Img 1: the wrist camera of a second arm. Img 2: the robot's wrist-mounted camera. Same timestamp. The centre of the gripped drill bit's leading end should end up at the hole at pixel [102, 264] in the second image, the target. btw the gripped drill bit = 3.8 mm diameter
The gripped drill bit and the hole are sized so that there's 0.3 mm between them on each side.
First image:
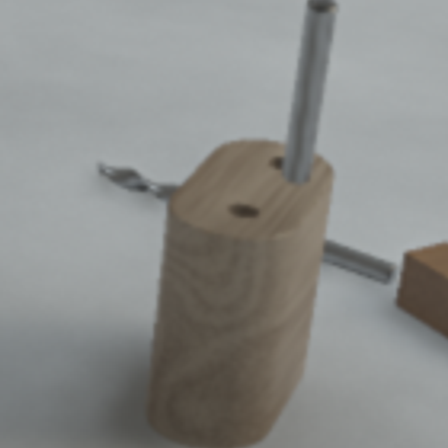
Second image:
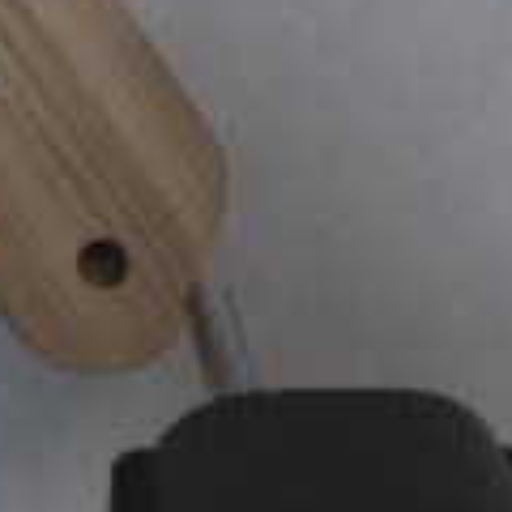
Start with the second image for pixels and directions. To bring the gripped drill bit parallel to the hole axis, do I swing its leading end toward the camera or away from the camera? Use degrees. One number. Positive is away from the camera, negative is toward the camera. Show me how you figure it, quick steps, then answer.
Leading end at (208, 299)
10 mm back along its center line: (224, 360)
If it were straight, that would be at (198, 339)
The difference has a component of 12.6 px away from the camera
At about 13.03 px/mm, that's 12.6 / 13.03 = 1.0 mm
Its rear end leans asin(1.0 / 10) = 6° that way, so its leading end points toward the camera
So: 6
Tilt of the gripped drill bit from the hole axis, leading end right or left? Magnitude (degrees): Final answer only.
14° left
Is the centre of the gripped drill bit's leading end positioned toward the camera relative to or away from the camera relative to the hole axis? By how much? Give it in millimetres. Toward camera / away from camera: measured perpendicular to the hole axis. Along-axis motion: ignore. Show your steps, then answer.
The second image: leading end at (208, 299), hole at (102, 264)
The first image: leading end at (295, 177), hole at (243, 210)
Let g be the gap along the axis, d the offset away from the second image's camera, and s the offset to the right in the second image
s ≈ 9.0 mm
In the second image it looks -1.1 mm out along the axis: 0.3 g + 0.95 d - 0.09 s = -1.1
In the first image it looks 5.2 mm out along the axis: 0.92 g - 0.15 d - 0.37 s = 5.2
Solving: g = 8.8 mm, d = -3.1 mm
So: 3.1 mm toward
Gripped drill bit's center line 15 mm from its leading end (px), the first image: (310, 81)
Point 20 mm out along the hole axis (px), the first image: (261, 70)
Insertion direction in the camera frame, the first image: [-0.18, 0.85, 0.49]
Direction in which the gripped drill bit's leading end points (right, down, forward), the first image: [-0.19, 0.69, 0.70]
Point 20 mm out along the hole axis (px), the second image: (67, 338)
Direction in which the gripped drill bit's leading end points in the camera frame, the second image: [-0.01, -0.56, 0.83]
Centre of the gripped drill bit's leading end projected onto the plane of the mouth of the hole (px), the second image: (216, 268)
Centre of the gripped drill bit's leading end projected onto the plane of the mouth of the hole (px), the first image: (286, 239)
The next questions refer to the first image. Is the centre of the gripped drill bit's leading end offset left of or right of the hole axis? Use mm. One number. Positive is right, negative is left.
6.3
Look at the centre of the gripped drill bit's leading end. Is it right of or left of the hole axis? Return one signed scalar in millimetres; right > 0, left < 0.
6.3
